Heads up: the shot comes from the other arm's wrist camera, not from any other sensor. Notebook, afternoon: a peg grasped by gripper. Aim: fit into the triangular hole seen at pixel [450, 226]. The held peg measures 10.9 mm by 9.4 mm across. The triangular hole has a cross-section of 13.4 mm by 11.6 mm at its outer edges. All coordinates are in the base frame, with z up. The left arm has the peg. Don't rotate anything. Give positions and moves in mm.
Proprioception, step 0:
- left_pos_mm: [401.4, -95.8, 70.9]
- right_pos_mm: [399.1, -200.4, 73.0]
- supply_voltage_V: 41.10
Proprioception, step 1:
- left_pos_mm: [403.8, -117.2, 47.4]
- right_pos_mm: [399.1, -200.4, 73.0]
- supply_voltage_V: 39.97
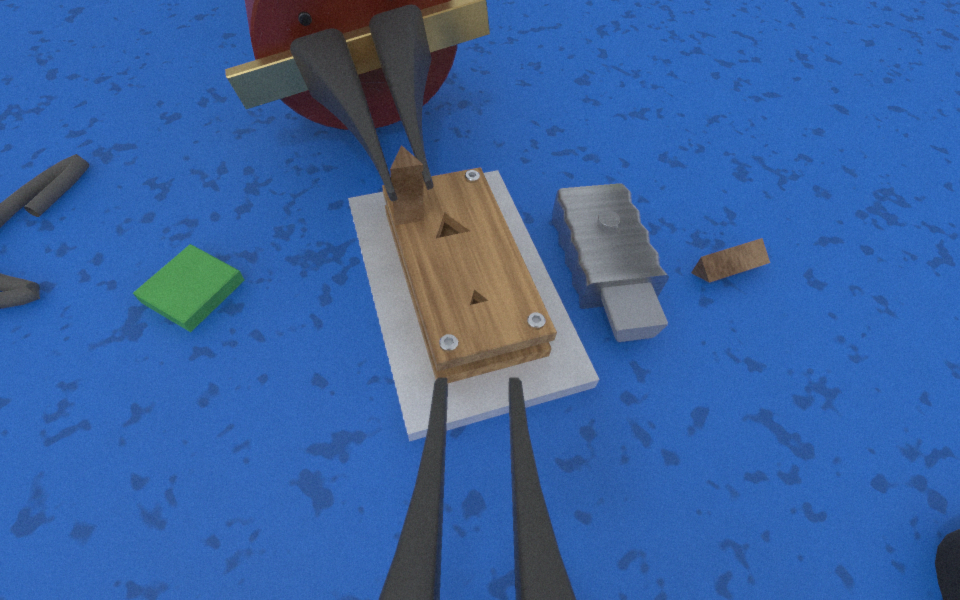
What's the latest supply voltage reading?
39.97 V
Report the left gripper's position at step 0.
[401.4, -95.8, 70.9]
